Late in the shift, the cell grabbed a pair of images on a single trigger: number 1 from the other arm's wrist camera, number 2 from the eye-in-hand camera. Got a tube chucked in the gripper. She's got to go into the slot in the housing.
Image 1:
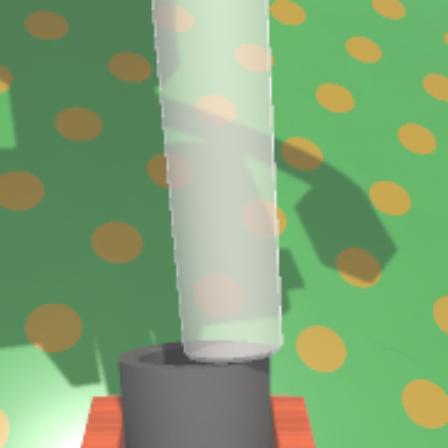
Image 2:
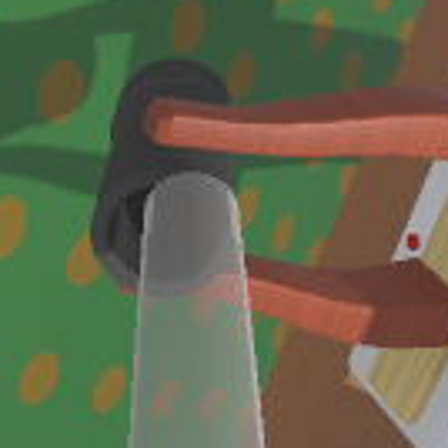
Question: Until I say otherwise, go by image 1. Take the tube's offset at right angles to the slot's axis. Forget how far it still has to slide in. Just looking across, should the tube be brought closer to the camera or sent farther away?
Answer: farther away
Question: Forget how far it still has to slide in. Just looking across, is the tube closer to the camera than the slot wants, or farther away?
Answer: closer
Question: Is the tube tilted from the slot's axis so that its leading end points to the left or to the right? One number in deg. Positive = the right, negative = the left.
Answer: 2
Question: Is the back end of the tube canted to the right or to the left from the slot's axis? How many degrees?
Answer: left, 2 degrees
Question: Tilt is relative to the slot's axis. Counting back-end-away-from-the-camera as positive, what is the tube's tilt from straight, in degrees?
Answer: -2 degrees
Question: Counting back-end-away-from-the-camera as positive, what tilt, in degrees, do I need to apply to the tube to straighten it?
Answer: 2 degrees
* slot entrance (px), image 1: [193, 352]
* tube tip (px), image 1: [233, 352]
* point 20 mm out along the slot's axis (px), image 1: [188, 240]
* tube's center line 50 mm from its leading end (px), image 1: [211, 32]
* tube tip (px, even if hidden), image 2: [191, 211]
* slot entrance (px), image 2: [162, 236]
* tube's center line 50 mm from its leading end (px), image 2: [195, 386]
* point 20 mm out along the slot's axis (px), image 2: [156, 292]
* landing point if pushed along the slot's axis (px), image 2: [191, 209]
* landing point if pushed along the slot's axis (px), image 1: [233, 355]
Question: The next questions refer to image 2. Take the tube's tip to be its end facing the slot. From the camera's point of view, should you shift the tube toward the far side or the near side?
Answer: The far side
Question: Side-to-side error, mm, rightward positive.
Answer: 5 mm
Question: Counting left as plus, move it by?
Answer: 5 mm
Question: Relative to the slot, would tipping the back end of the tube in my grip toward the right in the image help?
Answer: No
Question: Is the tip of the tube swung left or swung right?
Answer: It's swung left.
